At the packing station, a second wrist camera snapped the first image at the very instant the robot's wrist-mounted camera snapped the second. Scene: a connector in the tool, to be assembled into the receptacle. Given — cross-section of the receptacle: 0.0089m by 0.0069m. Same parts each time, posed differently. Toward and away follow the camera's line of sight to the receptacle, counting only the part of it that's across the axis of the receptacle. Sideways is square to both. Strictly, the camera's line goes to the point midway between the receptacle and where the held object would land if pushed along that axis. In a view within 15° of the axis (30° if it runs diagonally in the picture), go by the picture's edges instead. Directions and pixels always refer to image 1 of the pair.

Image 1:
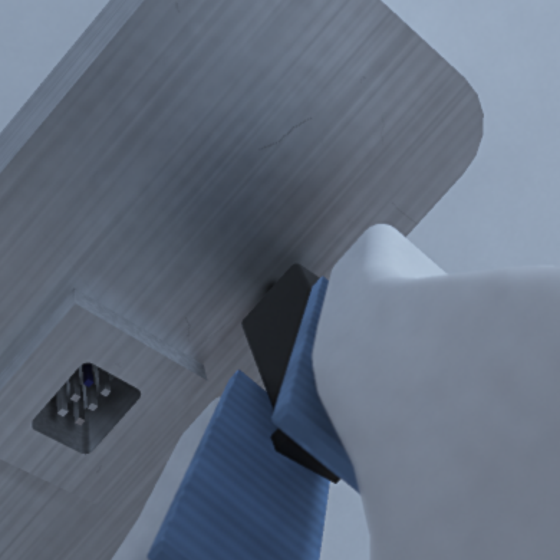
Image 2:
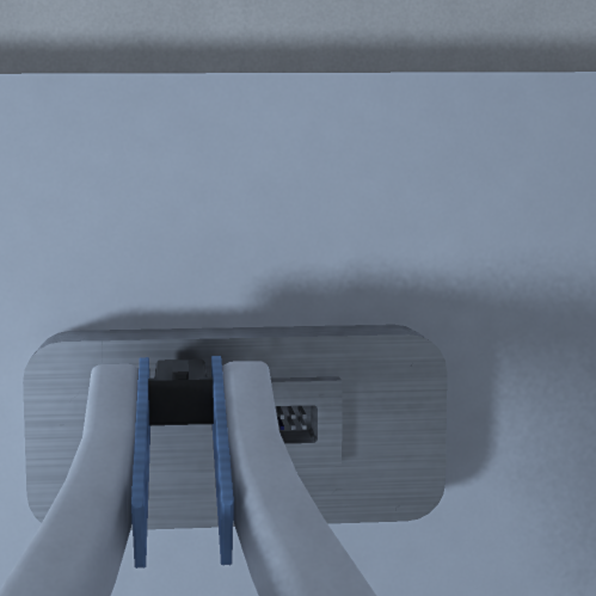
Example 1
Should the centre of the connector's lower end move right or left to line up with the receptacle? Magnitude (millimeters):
Left, 21.0 mm
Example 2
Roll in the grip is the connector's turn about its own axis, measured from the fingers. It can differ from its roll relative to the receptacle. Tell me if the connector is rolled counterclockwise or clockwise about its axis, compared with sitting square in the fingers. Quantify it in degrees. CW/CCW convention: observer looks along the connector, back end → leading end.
0°
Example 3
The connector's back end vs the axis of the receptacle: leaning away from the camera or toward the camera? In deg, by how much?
Away, 1°
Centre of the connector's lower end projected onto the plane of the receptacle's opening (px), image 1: (290, 306)
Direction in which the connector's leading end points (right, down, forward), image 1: [-0.33, -0.45, 0.83]

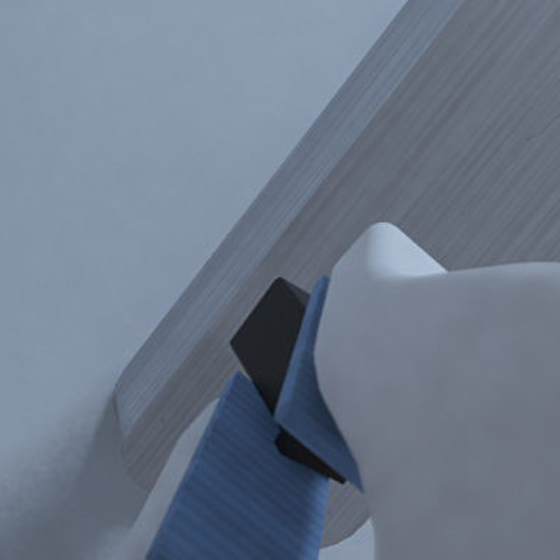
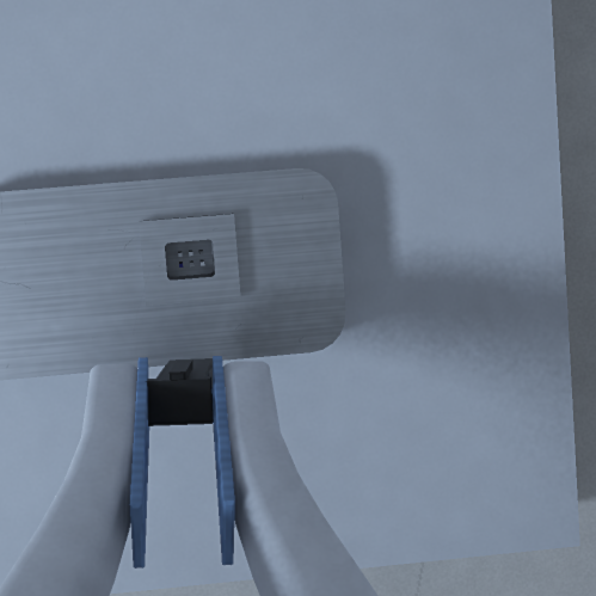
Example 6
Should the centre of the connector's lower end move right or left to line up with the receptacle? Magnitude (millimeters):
Right, 8.4 mm
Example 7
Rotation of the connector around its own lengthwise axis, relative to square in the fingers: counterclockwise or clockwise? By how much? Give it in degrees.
Counterclockwise, 2°
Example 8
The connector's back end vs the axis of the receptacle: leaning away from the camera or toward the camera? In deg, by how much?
Toward, 3°
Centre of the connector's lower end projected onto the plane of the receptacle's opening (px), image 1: (258, 280)
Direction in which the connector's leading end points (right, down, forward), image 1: [-0.41, -0.35, 0.84]

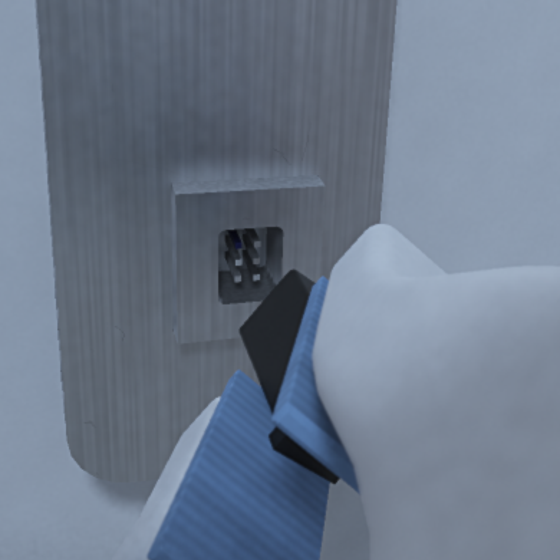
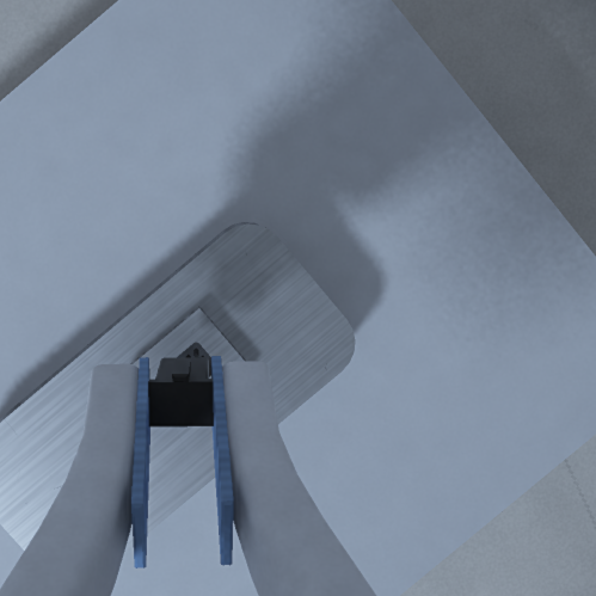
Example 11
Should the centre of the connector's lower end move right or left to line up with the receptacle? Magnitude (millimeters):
Left, 1.4 mm
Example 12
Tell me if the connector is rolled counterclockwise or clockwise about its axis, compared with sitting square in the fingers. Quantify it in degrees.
0°
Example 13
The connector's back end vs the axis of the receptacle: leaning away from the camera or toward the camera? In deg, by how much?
Toward, 2°
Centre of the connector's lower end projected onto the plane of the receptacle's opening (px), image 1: (264, 264)
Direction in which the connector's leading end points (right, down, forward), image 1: [-0.33, -0.40, 0.85]
